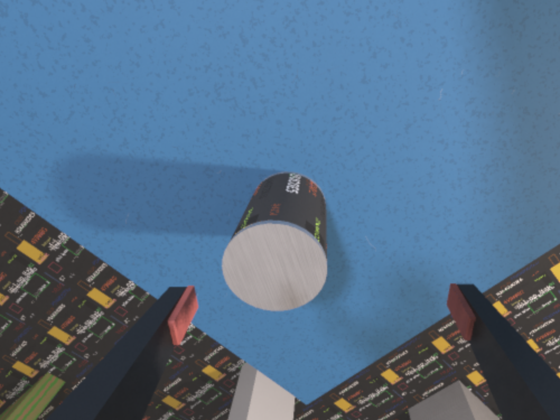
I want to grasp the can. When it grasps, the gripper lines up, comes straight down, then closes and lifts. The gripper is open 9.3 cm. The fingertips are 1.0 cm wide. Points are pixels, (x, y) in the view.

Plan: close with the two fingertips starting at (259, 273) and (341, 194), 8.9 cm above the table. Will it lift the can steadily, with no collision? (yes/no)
no
